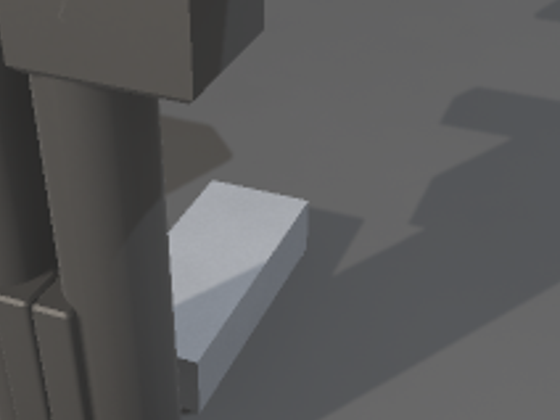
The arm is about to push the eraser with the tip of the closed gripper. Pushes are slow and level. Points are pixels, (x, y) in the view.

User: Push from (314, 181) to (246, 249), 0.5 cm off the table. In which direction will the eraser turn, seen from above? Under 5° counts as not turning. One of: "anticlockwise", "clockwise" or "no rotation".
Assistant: no rotation
